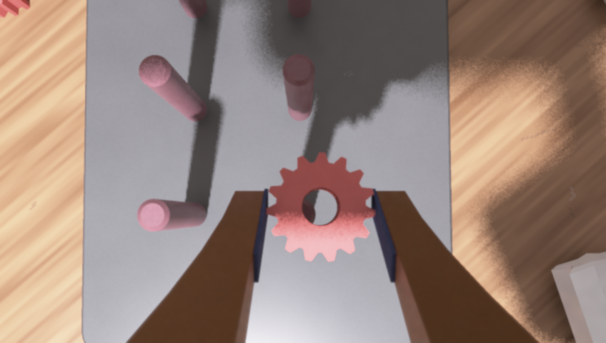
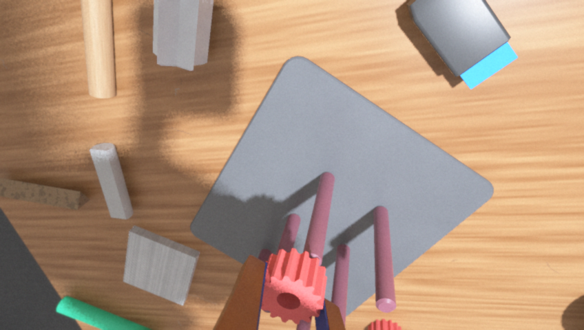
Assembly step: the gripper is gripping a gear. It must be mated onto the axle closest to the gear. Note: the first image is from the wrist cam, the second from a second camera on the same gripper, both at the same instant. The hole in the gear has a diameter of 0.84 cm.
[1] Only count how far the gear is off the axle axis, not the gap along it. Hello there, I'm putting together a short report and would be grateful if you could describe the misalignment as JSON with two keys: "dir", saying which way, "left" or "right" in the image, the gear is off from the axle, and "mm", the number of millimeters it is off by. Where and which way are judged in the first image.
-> {"dir": "right", "mm": 4.8}
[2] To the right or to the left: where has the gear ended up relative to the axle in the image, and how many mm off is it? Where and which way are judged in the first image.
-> To the right, 4.8 mm
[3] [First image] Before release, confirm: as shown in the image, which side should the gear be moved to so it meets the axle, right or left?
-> Left
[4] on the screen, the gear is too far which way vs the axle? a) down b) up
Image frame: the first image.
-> b
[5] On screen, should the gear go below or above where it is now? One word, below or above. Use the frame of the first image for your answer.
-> below
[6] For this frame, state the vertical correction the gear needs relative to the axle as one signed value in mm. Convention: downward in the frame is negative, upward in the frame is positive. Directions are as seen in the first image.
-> -1.7 mm
